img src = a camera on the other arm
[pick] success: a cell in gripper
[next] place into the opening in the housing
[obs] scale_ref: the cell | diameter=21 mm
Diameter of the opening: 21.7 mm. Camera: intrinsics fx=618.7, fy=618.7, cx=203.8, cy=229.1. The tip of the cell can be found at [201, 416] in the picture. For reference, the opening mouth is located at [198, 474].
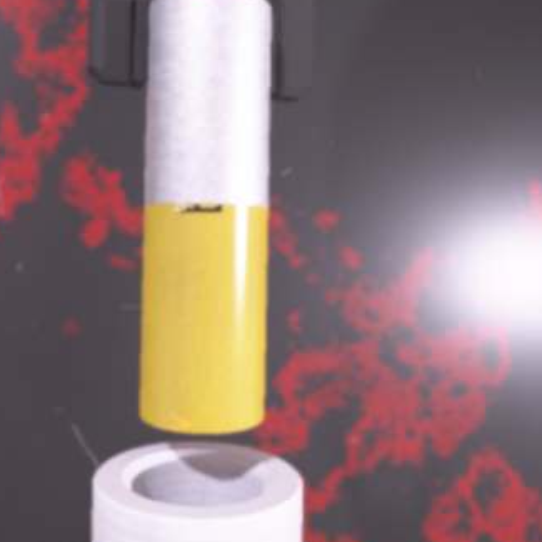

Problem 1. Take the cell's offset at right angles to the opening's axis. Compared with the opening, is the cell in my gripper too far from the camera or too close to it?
It's too far from the camera.
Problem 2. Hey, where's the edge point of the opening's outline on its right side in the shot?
[264, 475]
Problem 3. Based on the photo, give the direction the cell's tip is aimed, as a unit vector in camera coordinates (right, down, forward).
[-0.02, 1.00, -0.02]
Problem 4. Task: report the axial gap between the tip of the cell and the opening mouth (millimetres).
8 mm
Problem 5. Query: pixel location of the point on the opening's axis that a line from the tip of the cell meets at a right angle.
[199, 424]
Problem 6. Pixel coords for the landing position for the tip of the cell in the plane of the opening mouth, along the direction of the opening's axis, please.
[200, 463]
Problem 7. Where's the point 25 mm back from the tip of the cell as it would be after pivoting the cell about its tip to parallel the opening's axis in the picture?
[204, 269]
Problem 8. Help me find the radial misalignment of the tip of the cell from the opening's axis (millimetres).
5 mm
